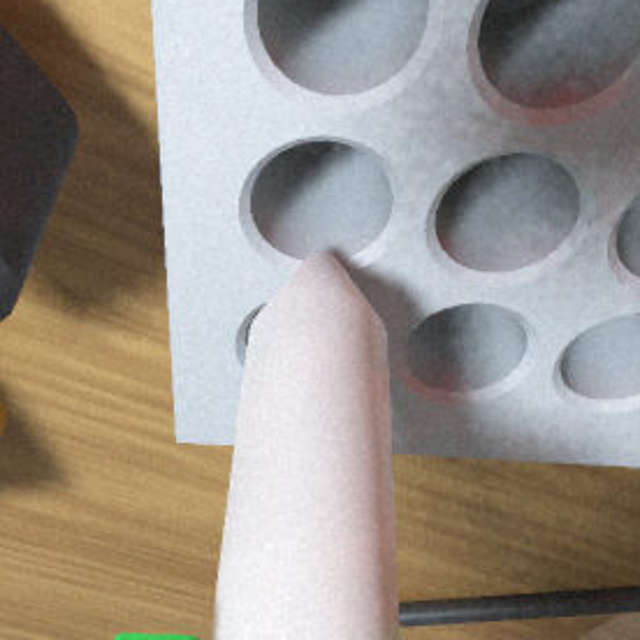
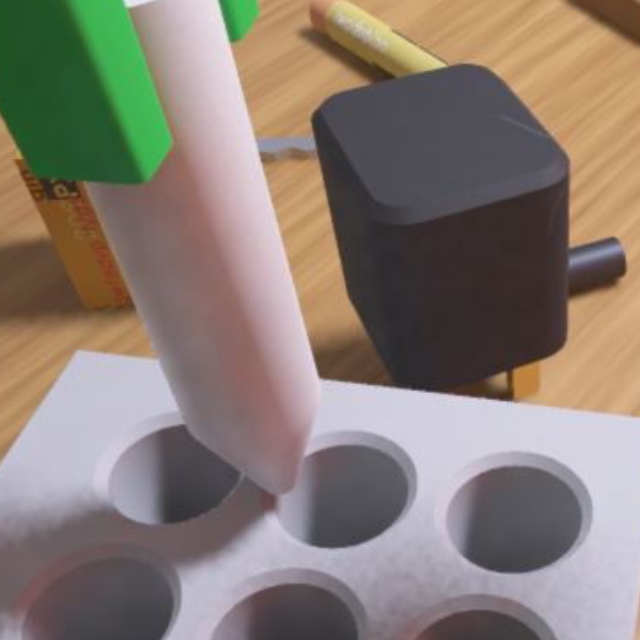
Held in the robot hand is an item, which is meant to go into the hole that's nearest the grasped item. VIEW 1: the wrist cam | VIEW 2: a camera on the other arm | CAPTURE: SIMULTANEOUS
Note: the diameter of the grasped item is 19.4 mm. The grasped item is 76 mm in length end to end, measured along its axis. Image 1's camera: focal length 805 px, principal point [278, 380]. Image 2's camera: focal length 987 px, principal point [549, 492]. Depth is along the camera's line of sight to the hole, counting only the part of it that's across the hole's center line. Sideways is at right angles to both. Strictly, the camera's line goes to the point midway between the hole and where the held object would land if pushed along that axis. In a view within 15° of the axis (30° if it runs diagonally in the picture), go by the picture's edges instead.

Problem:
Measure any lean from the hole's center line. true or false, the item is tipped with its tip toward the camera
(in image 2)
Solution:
true
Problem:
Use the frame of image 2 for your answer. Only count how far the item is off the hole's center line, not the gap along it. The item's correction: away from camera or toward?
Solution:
Toward the camera.
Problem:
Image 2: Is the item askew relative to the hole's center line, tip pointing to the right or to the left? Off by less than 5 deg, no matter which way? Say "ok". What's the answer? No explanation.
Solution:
ok
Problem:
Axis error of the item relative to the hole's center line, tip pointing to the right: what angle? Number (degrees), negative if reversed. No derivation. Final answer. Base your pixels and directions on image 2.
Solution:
0
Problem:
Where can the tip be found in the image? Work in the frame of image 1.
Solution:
[321, 263]
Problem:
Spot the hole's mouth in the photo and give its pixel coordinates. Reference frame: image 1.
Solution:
[321, 211]
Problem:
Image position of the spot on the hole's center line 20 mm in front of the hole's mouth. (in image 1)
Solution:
[323, 300]
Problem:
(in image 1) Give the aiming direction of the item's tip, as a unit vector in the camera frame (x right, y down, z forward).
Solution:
[0.06, -0.73, 0.68]
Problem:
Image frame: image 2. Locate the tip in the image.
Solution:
[280, 483]
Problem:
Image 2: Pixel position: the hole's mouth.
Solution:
[339, 487]
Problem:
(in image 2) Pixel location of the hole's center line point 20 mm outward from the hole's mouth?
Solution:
[315, 398]
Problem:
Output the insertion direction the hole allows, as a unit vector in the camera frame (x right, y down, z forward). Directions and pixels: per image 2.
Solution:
[0.00, 0.63, 0.78]
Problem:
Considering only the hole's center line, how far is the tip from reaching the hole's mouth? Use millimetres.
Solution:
0.3 mm
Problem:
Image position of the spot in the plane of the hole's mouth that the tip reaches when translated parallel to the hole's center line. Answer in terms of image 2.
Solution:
[281, 484]
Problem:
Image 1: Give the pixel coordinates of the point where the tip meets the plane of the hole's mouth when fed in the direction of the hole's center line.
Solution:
[321, 262]
